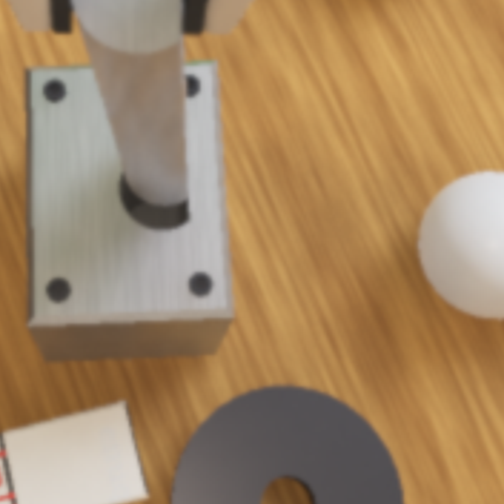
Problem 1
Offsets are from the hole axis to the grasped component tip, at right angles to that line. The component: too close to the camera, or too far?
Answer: Too far
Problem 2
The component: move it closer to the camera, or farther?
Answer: Closer
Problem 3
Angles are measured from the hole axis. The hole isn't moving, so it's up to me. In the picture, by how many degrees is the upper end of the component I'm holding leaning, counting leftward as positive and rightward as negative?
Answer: 3°
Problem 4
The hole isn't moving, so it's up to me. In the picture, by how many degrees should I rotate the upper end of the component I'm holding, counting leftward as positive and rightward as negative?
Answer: -3°
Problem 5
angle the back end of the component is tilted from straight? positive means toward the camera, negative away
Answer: +5°
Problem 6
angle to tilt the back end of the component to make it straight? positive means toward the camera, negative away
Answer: -5°
